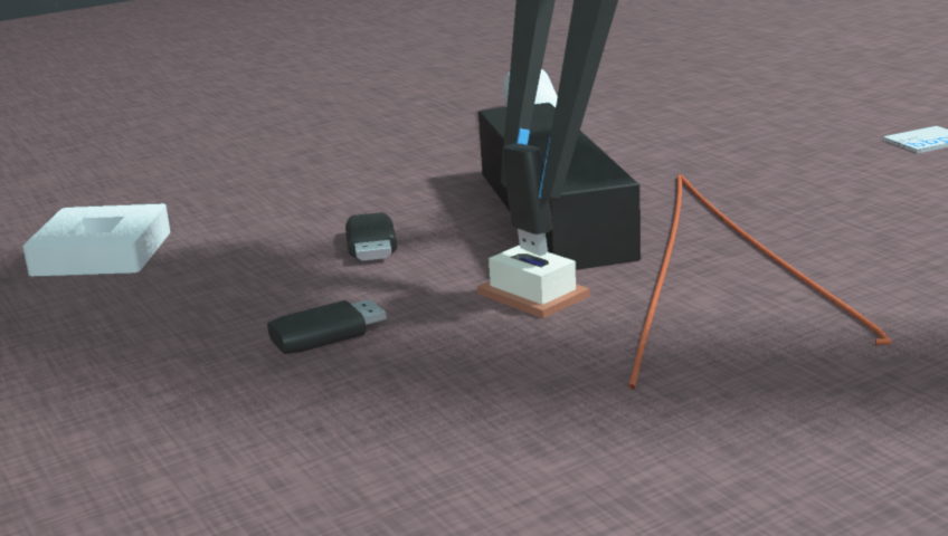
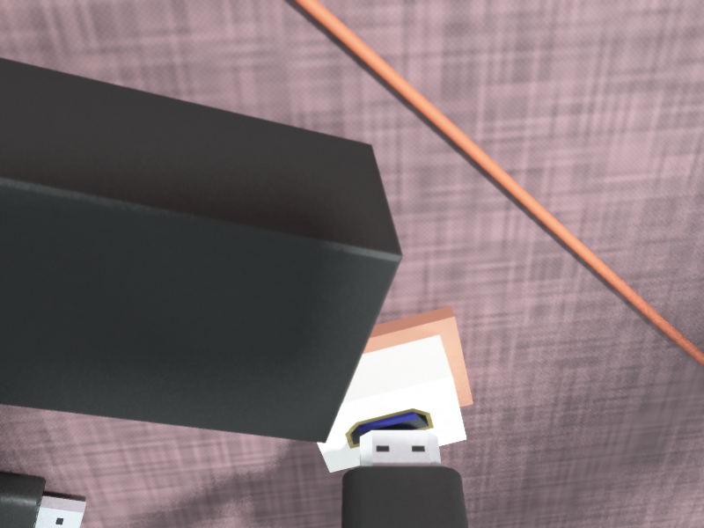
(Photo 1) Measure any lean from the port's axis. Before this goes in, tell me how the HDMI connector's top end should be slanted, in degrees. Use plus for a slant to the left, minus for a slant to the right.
-5°
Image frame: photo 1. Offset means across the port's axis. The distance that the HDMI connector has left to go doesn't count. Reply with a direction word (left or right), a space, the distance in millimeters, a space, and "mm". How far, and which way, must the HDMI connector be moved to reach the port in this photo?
left 1.6 mm
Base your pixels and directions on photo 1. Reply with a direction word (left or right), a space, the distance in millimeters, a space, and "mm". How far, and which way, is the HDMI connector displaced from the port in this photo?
right 1.6 mm
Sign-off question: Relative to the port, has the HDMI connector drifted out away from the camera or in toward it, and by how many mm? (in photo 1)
In toward the camera, 0.6 mm
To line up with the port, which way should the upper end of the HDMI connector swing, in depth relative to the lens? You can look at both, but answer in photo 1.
Toward the lens
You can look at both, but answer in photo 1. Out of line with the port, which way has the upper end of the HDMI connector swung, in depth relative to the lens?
Away from the lens
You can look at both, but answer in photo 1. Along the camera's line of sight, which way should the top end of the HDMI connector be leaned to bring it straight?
Toward the camera
